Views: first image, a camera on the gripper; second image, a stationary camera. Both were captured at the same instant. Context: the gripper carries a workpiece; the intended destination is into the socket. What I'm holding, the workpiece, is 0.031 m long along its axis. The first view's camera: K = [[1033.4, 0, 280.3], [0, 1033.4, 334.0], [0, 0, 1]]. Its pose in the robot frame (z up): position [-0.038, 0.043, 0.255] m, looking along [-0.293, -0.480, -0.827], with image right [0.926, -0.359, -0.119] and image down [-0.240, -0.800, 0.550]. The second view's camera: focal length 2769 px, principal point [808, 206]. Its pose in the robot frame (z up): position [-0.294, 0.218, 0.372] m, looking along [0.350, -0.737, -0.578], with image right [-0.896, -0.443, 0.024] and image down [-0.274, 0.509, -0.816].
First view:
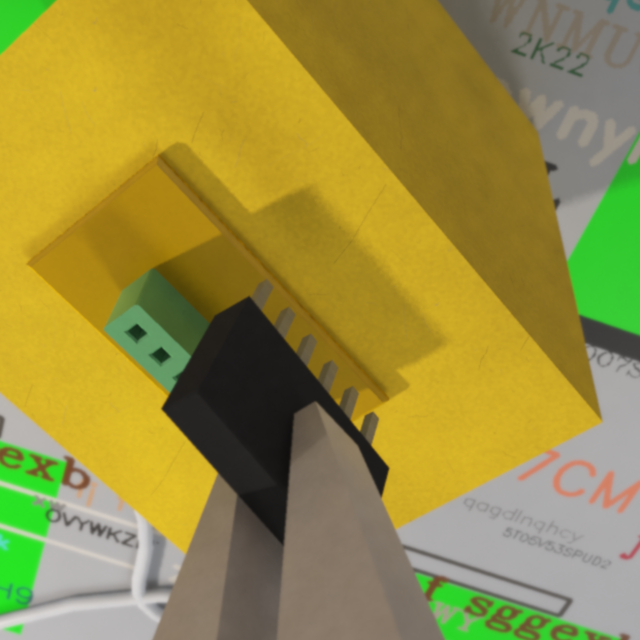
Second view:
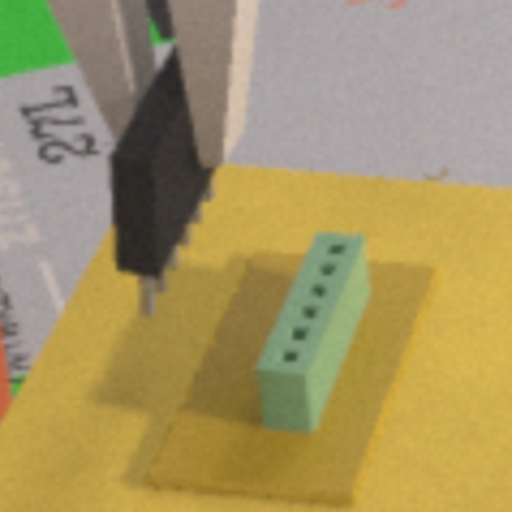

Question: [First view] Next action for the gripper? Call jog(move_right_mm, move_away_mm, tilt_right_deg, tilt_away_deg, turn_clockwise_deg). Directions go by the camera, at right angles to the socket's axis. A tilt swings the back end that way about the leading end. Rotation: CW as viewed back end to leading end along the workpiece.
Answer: jog(-16.4, 13.5, 8, -2, -3)
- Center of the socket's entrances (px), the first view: [196, 390]
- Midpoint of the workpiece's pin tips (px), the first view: [320, 352]
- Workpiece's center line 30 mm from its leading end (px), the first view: [264, 493]
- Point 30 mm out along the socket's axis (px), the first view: [151, 531]
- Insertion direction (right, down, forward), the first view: [0.12, -0.55, 0.83]
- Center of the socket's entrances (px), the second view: [312, 300]
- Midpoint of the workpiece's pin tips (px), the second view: [178, 254]
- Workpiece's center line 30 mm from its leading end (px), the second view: [171, 91]
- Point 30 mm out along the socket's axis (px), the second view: [294, 124]
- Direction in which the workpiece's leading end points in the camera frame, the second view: [-0.12, 0.75, 0.65]
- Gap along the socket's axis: 2.4 mm
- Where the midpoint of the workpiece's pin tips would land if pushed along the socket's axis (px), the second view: [180, 267]
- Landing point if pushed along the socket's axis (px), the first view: [321, 343]
